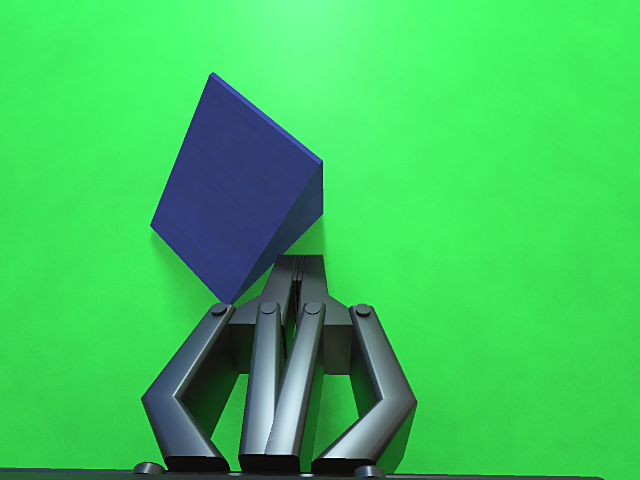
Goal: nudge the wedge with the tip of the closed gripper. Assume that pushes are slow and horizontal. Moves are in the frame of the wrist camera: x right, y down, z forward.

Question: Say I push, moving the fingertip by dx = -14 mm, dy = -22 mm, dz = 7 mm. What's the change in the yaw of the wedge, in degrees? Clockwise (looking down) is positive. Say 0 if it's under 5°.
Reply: 0

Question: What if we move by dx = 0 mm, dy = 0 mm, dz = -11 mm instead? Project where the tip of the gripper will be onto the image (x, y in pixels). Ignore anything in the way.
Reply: (299, 279)

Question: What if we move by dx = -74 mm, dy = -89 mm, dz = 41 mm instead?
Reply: (181, 117)
